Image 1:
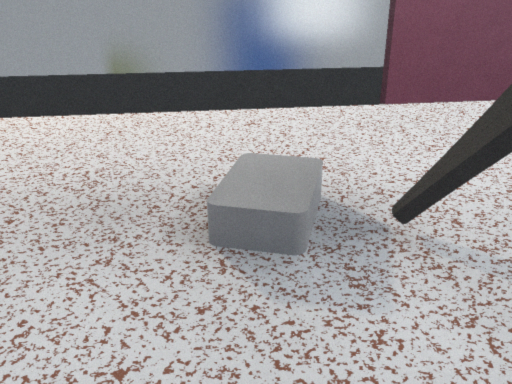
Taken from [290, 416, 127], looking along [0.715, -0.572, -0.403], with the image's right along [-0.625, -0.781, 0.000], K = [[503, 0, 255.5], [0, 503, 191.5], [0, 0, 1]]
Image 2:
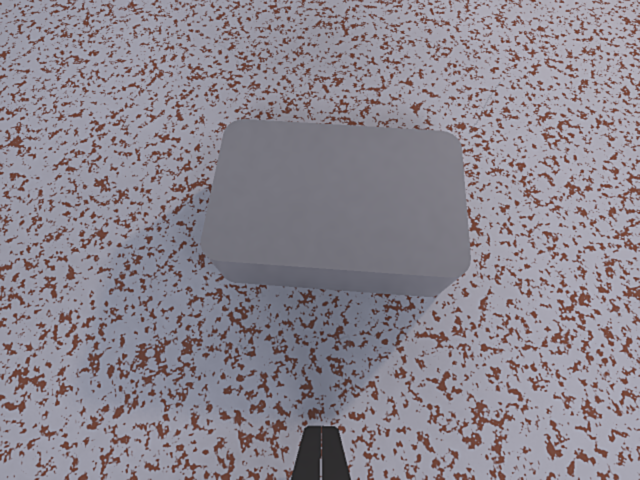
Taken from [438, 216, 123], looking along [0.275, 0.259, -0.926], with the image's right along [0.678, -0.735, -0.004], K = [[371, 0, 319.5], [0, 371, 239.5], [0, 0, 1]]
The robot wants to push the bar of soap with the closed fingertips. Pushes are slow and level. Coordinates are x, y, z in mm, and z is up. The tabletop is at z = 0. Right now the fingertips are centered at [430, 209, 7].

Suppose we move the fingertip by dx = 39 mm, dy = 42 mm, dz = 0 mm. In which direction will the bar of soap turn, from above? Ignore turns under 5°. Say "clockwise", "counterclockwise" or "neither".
clockwise
